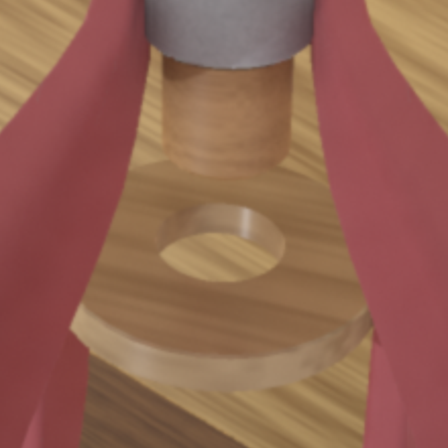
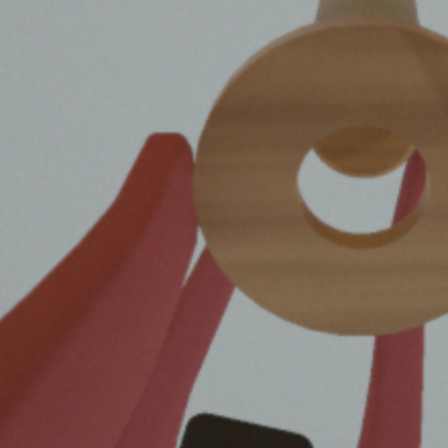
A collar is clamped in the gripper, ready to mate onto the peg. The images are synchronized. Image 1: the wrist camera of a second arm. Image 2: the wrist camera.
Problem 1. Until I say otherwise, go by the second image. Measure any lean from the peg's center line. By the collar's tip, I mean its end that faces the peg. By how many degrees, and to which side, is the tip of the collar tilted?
2° to the left

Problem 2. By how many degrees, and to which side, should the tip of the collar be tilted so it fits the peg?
2° to the right

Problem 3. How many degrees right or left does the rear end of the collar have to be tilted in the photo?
2° left.

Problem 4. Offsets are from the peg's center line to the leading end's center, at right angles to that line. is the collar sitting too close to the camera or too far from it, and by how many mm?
too far from the camera, 2 mm

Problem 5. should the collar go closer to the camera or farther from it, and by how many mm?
closer to the camera, 2 mm
